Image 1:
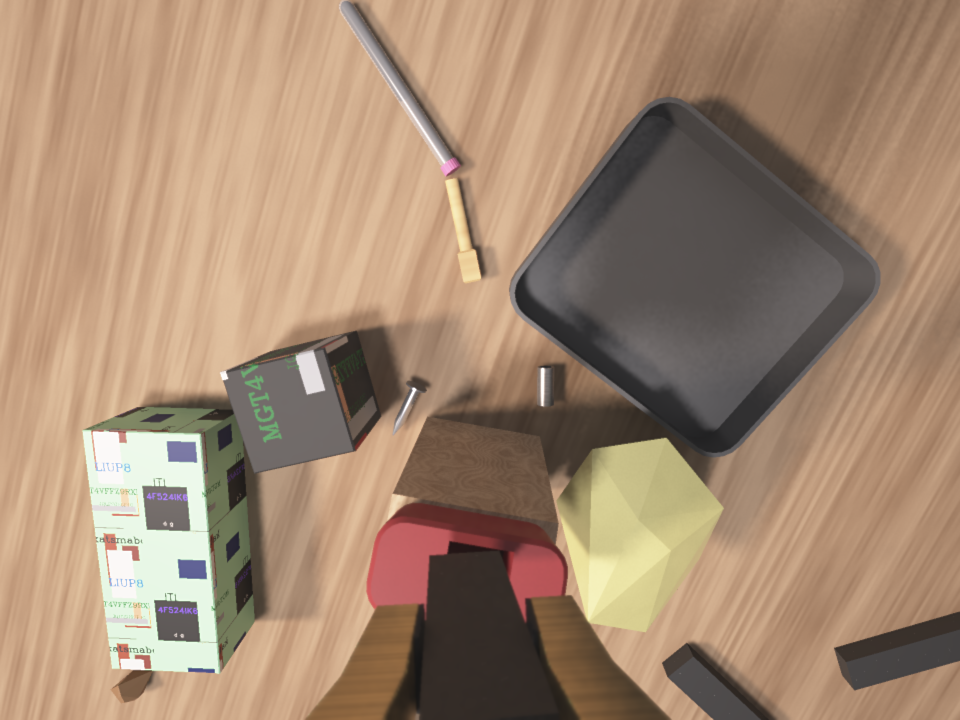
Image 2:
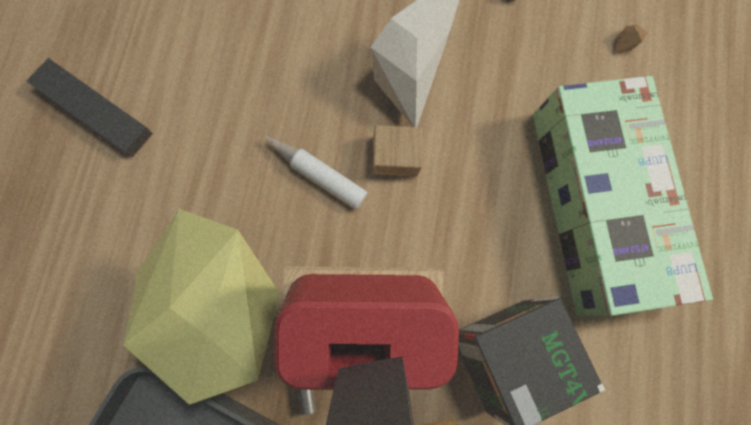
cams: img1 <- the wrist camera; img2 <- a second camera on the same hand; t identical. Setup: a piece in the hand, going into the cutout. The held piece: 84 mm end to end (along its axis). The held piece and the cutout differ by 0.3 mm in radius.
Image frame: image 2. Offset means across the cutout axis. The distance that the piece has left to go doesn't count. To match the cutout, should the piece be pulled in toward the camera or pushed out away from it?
Pulled in
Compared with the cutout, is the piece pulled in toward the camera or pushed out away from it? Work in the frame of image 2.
Pushed out
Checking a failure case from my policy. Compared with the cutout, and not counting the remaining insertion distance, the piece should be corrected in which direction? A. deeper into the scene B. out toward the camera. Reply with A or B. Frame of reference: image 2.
B
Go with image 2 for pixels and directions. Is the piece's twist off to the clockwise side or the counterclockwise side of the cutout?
counterclockwise
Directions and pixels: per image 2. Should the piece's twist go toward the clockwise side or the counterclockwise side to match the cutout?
clockwise
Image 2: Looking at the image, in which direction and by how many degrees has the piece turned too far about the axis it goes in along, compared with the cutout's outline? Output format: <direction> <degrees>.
counterclockwise 13
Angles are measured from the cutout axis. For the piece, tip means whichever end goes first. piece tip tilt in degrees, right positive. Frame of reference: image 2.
3
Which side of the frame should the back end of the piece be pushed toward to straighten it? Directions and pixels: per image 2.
Right
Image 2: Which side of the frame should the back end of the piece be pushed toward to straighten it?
Right
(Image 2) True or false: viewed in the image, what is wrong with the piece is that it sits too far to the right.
True
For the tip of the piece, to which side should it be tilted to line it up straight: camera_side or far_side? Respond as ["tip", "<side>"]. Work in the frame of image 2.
["tip", "camera_side"]
